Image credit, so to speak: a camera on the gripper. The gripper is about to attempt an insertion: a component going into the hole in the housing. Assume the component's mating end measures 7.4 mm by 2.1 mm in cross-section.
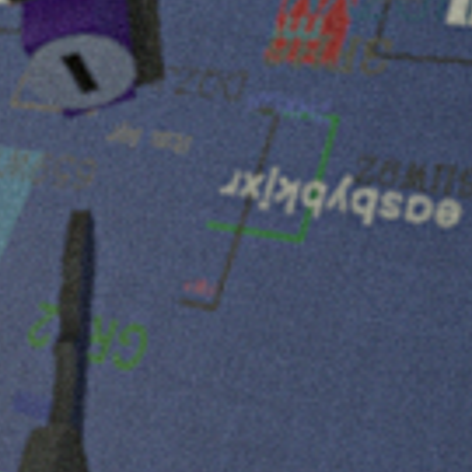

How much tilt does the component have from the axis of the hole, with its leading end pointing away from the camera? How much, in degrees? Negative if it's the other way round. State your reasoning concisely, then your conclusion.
Leading end at [83, 214]
20 mm back along its center line: [67, 392]
If it were straight, that would be at [91, 386]
The difference has a component of 5.3 px farther from the camera
At about 5.02 px/mm, that's 5.3 / 5.02 = 1.1 mm
Its rear end leans asin(1.1 / 20) = 3° that way, so its leading end points closer to the camera
So: -3
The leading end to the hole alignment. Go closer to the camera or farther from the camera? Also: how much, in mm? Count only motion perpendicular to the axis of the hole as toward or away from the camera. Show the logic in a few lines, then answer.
Leading end at [83, 214], hole at [80, 73]
Gap along the axis ≈ 19.8 mm
Pushed straight in, it lands at [76, 80]
Its miss has a component of 7.1 px farther from the camera
Scale that way ≈ 5.41 px/mm
Offset = 7.1 / 5.41 = 1.3 mm
So: closer, 1.3 mm
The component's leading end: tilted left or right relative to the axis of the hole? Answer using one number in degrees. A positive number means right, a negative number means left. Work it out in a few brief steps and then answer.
Leading end at [83, 214]
20 mm back along its center line: [67, 392]
If it were straight, that would be at [91, 386]
The difference has a component of 24.1 px left
At about 10.26 px/mm, that's 24.1 / 10.26 = 2.3 mm
Its rear end leans asin(2.3 / 20) = 7° that way, so its leading end points right
So: +7
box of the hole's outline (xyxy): [59, 50, 100, 94]
